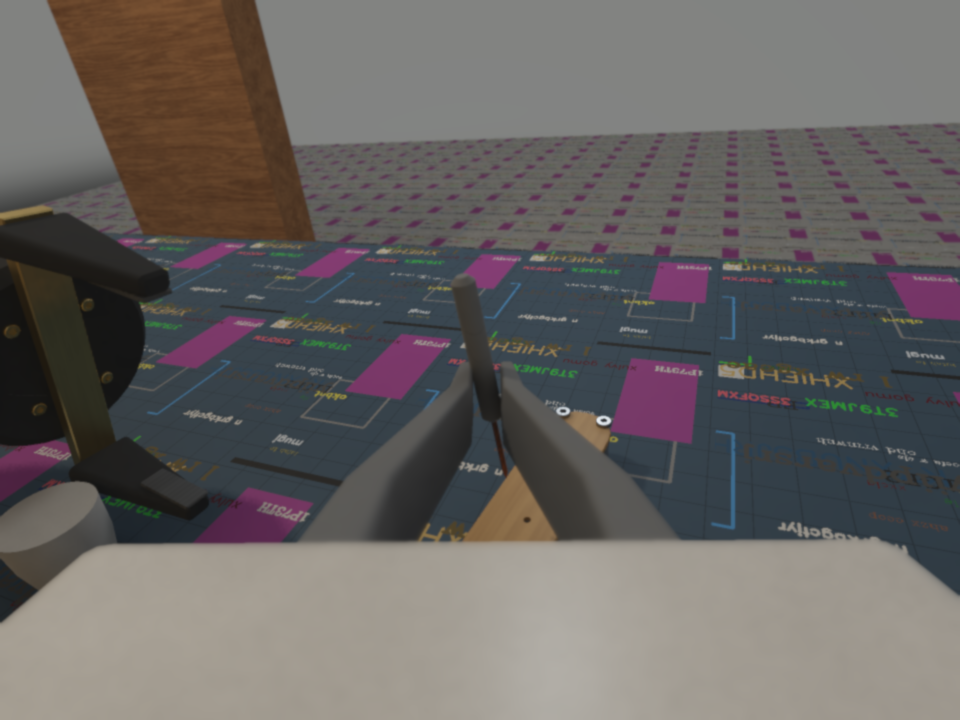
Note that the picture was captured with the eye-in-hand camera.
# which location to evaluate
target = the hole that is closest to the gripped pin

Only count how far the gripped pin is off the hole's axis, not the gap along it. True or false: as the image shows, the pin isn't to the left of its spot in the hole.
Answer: False
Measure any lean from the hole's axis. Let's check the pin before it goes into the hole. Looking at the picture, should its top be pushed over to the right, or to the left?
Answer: Right
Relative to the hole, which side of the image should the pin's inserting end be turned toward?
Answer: Left
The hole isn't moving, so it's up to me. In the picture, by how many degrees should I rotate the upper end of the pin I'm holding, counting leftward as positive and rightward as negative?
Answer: -6°
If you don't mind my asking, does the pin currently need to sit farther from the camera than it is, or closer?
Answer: closer
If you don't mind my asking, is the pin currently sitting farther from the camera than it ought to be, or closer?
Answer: farther
